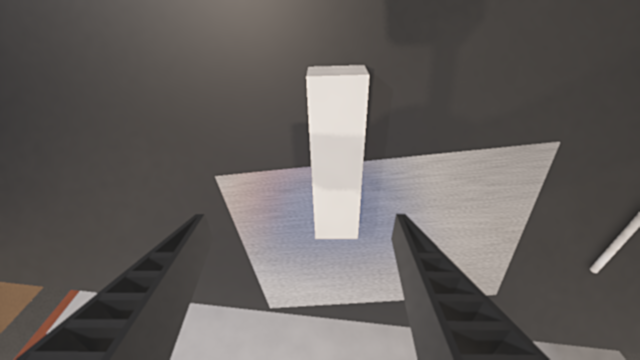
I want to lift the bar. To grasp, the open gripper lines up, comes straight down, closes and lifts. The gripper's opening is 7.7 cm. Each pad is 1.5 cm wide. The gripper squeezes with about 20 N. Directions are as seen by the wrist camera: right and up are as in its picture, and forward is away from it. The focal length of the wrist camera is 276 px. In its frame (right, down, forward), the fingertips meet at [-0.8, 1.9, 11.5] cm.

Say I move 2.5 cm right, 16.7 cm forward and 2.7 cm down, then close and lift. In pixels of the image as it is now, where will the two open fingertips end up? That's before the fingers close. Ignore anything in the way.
[299, 224] and [374, 224]

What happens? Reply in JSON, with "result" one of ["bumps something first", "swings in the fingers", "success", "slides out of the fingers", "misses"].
{"result": "success"}

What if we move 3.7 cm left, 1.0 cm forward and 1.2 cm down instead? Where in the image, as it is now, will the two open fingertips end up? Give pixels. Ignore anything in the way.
[137, 249] and [306, 249]

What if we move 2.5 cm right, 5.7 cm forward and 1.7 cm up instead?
[286, 184] and [409, 183]

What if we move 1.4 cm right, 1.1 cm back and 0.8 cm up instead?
[234, 210] and [438, 209]

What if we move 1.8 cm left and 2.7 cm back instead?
[118, 240] and [358, 240]

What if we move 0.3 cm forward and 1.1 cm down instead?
[211, 252] and [391, 252]

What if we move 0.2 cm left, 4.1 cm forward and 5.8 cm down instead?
[234, 317] and [371, 318]

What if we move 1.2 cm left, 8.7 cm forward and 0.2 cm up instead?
[240, 203] and [345, 203]

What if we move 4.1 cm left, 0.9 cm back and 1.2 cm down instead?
[95, 261] and [293, 261]
